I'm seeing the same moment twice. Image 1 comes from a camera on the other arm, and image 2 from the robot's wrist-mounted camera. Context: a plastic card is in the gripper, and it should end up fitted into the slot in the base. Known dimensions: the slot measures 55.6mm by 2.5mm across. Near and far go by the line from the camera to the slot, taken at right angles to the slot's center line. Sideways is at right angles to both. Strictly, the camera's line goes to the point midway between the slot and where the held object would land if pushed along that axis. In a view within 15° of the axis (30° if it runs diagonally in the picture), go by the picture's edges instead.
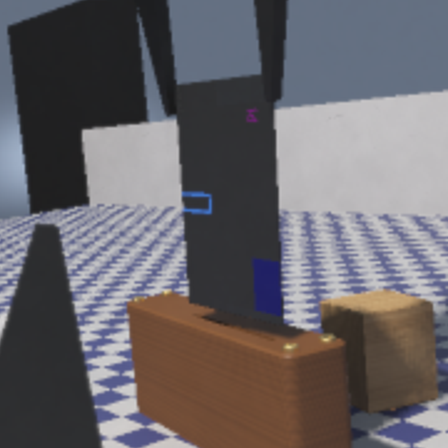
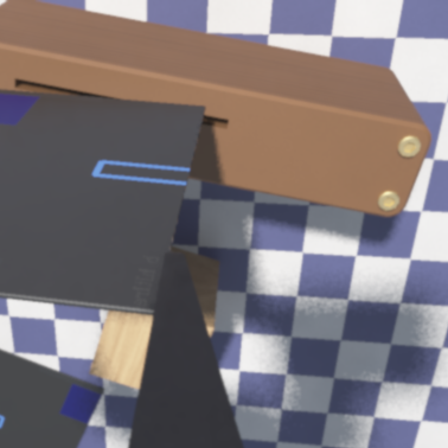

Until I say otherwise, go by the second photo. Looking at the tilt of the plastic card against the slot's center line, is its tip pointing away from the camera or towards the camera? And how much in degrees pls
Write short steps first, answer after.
Tip at (96, 98)
50 mm back along its center line: (39, 185)
If it were straight, that would be at (45, 181)
The difference has a component of 7.0 px away from the camera
At about 4.7 px/mm, that's 7.0 / 4.7 = 1.5 mm
Its back end leans asin(1.5 / 50) = 2° that way, so its tip points towards the camera
Final answer: towards, 2°
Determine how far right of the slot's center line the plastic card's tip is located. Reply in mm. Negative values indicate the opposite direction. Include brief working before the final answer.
Tip at (96, 98), slot at (121, 103)
Gap along the axis ≈ 6.4 mm
Pushed straight in, it lands at (101, 90)
Its miss has a component of 23.8 px left
Scale that way ≈ 3.99 px/mm
Offset = 23.8 / 3.99 = 6.0 mm
Final answer: -6.0
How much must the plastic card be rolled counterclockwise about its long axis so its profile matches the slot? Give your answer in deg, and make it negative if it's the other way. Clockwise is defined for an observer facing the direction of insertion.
-7
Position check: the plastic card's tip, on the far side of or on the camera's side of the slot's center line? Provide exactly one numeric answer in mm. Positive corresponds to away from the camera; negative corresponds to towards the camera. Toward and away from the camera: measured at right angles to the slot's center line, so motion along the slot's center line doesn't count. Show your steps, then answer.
The second photo: tip at (96, 98), slot at (121, 103)
The first photo: tip at (233, 313), slot at (231, 326)
Let g be the gap along the axis, d the offset away from the second photo's camera, and s the offset to the right in the second photo
s ≈ -6.0 mm
In the second photo it looks 1.8 mm out along the axis: 0.35 g + 0.94 d + 0.04 s = 1.8
In the first photo it looks 4.8 mm out along the axis: 0.97 g + 0.04 d + 0.24 s = 4.8
Solving: g = 6.4 mm, d = -0.2 mm
Final answer: -0.2
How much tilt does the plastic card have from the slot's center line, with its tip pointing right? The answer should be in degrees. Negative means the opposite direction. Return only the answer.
1
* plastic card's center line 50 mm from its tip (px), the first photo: (225, 180)
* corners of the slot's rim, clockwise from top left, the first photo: (192, 315), (197, 314), (277, 339), (272, 340)
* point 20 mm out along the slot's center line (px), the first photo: (227, 275)
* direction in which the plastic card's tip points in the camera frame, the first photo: [0.09, 0.98, 0.17]
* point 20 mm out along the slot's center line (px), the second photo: (107, 130)
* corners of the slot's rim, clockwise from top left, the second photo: (14, 78), (229, 119), (226, 129), (14, 87)
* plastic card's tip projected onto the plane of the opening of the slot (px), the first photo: (234, 330)
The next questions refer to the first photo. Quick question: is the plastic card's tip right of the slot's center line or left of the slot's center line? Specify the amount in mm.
right, 0.8 mm
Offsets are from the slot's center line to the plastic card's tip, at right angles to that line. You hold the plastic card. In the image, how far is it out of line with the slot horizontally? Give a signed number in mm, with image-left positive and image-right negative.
-0.8 mm
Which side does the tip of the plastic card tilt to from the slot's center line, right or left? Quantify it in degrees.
left, 2°
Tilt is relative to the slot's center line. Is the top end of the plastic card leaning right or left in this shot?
Right.
